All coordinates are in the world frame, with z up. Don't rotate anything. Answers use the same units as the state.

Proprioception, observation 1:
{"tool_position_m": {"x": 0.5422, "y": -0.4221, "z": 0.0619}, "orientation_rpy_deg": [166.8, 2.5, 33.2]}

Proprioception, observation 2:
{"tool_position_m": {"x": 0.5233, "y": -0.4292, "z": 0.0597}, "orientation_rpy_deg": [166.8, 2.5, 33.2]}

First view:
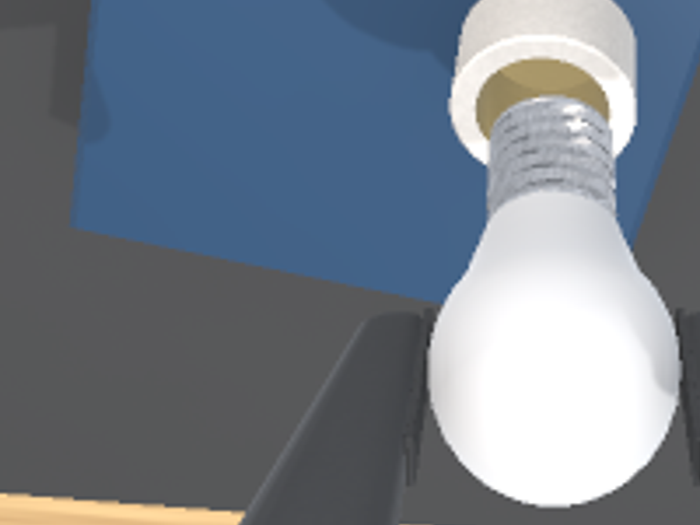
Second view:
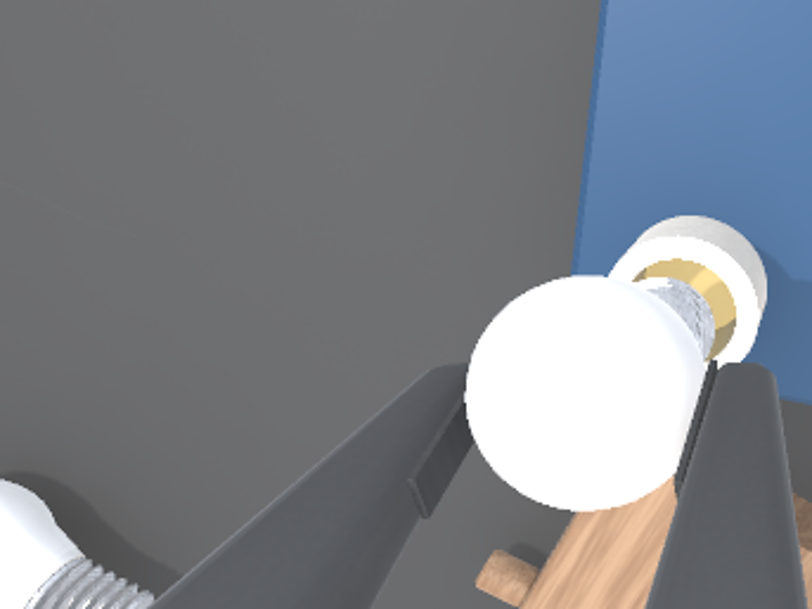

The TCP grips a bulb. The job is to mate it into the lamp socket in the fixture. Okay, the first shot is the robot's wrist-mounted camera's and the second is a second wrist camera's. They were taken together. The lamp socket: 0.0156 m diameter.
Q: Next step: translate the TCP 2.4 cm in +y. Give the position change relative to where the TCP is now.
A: {"x": 0.0000, "y": 0.0240, "z": 0.0000}
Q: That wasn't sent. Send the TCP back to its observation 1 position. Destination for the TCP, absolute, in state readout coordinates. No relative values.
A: {"x": 0.5422, "y": -0.4221, "z": 0.0619}
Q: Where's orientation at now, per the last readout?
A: [166.8, 2.5, 33.2]
